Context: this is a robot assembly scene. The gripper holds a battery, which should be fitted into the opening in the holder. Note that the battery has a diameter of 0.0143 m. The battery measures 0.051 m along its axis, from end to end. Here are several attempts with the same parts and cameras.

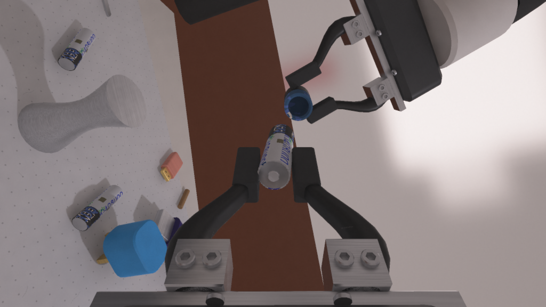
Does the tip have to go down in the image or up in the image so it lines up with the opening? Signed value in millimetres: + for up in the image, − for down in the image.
0.3

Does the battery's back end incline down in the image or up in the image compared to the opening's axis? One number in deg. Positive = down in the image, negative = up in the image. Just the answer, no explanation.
1

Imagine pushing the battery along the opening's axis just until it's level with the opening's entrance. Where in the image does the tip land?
(282, 107)

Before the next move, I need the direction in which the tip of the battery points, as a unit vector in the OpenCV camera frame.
[0.09, -0.39, 0.92]

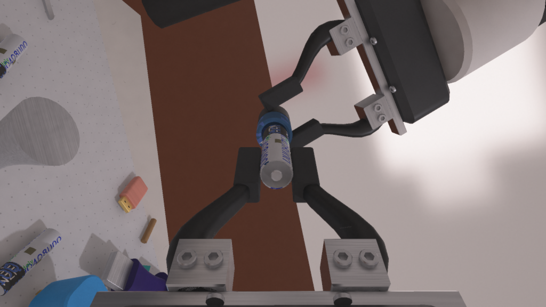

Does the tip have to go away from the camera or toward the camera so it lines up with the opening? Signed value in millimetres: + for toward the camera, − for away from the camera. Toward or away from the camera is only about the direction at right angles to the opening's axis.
-2.2

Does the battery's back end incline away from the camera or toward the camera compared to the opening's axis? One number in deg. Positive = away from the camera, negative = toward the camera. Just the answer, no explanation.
0

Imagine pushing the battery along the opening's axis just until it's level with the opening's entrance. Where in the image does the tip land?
(275, 131)

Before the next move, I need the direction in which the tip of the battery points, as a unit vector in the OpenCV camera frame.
[-0.01, -0.37, 0.93]

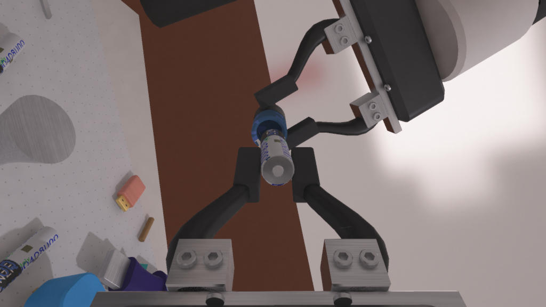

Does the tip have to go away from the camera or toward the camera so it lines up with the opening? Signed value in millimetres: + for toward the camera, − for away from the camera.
1.2

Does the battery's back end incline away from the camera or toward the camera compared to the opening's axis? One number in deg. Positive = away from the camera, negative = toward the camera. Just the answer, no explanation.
-5

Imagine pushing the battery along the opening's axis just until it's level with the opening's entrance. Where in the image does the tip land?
(272, 135)

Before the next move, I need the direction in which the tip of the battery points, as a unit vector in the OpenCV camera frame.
[-0.05, -0.28, 0.96]

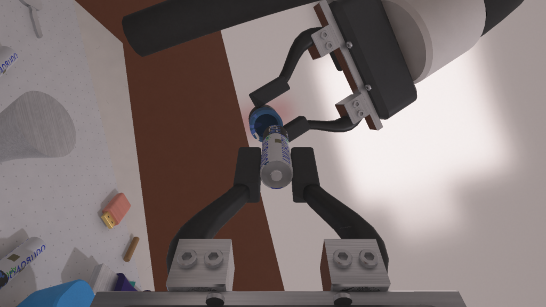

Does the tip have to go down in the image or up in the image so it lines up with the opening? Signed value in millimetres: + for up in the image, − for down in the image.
1.3

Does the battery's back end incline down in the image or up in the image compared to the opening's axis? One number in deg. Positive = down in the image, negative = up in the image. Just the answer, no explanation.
7

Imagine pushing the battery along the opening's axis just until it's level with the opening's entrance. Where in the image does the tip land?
(271, 128)

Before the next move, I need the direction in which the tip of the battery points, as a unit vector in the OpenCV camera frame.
[-0.01, -0.37, 0.93]

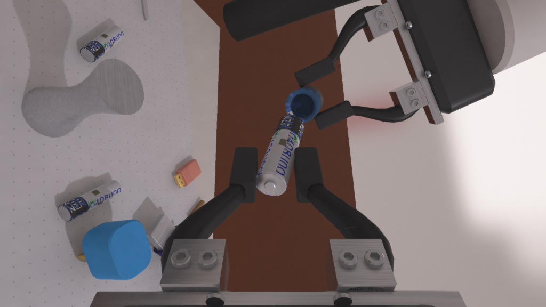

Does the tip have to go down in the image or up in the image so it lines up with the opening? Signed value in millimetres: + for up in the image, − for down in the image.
6.4

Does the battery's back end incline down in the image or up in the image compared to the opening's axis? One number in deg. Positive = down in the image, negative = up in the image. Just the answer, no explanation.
20

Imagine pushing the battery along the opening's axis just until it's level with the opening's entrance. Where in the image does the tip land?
(300, 115)

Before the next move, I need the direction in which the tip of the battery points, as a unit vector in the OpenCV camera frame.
[0.23, -0.59, 0.78]

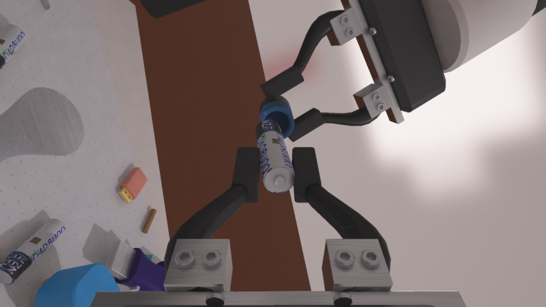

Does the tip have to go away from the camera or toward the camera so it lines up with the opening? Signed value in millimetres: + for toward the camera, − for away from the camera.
-1.8

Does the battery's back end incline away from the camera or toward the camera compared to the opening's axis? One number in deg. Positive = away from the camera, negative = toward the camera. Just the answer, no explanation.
6

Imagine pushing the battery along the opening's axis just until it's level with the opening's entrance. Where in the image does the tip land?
(267, 122)

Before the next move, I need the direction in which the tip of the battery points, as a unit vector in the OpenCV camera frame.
[-0.12, -0.49, 0.87]

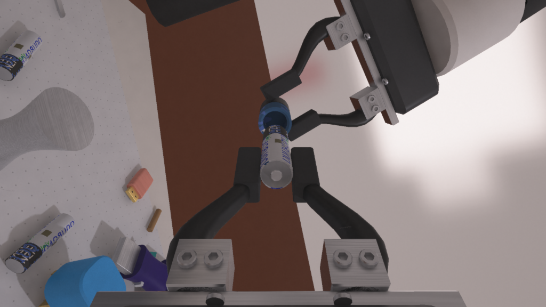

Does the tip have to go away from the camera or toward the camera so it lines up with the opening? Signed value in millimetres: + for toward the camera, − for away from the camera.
0.0

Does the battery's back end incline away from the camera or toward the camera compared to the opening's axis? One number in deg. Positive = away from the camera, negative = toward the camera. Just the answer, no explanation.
0

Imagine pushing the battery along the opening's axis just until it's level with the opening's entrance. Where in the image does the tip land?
(275, 123)

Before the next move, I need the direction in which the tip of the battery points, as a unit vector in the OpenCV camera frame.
[-0.01, -0.37, 0.93]

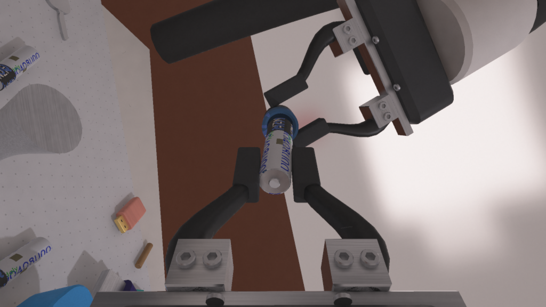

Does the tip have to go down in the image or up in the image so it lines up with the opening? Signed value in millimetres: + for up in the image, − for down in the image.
-0.2

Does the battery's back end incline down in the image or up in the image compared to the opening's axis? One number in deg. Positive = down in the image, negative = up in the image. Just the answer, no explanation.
19

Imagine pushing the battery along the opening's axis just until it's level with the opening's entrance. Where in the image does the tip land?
(279, 126)

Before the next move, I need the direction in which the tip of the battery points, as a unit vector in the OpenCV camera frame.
[0.07, -0.52, 0.85]
